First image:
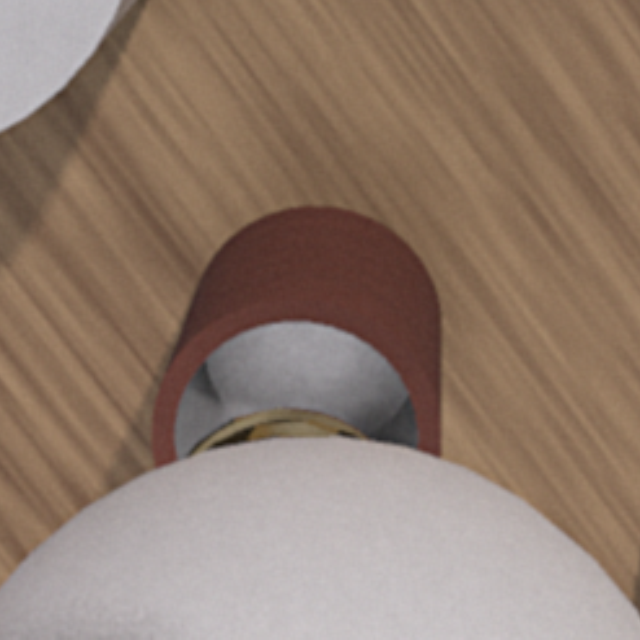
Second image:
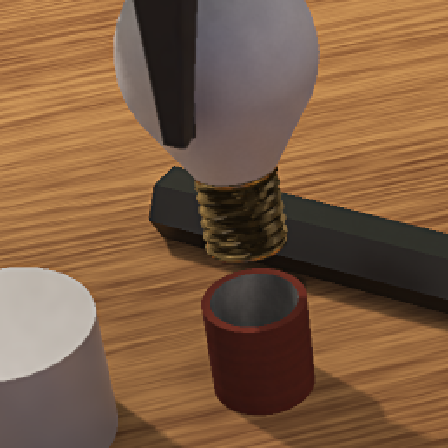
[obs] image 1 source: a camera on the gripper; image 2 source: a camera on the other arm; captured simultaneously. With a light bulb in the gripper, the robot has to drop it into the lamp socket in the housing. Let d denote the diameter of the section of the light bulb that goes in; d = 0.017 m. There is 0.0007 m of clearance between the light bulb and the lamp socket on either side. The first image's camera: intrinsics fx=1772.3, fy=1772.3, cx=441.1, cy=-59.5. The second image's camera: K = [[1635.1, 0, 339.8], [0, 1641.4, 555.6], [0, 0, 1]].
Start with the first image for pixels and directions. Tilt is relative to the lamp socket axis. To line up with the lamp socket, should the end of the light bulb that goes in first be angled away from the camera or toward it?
toward
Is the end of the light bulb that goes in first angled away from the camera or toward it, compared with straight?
away
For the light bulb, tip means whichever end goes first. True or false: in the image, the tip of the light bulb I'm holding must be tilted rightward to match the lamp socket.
True
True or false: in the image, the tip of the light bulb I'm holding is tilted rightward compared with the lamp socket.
False
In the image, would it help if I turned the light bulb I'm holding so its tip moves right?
Yes
